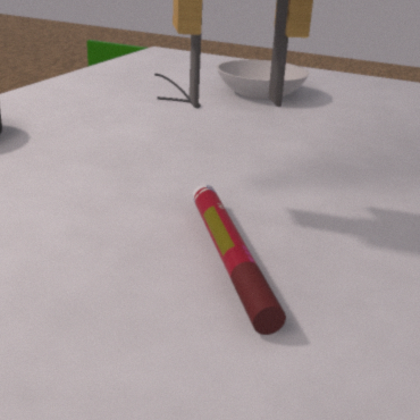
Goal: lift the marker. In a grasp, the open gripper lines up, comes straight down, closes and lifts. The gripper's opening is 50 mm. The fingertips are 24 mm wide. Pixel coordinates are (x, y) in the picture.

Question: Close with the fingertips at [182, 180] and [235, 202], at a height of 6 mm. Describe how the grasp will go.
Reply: A finger catches its edge, and pushes it aside.
